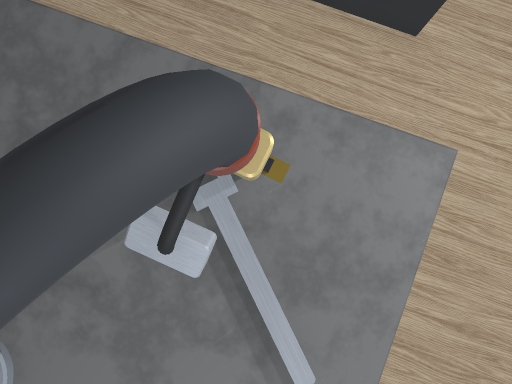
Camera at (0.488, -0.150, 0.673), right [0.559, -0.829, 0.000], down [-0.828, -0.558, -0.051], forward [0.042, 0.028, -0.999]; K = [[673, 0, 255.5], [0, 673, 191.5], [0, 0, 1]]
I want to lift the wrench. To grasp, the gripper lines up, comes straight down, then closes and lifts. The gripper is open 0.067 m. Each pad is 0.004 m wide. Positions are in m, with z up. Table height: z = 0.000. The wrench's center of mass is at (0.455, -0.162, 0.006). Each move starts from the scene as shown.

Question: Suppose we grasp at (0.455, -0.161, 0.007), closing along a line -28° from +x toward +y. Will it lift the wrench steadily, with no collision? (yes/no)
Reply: yes

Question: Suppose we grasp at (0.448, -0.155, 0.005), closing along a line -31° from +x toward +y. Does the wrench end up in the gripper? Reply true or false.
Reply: true

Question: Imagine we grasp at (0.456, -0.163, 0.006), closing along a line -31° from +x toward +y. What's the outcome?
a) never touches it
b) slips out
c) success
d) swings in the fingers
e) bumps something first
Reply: c

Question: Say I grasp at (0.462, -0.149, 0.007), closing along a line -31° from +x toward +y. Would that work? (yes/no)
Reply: yes

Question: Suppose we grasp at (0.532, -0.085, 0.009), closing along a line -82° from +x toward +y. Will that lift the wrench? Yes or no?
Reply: No

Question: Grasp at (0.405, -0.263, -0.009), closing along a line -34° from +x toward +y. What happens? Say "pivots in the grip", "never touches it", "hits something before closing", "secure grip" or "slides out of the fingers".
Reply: hits something before closing

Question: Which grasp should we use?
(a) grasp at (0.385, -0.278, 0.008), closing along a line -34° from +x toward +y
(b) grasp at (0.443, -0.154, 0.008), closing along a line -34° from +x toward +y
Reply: (b)

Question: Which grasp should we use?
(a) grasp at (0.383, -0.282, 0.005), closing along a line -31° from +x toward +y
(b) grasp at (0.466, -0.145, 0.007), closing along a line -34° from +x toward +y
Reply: (b)
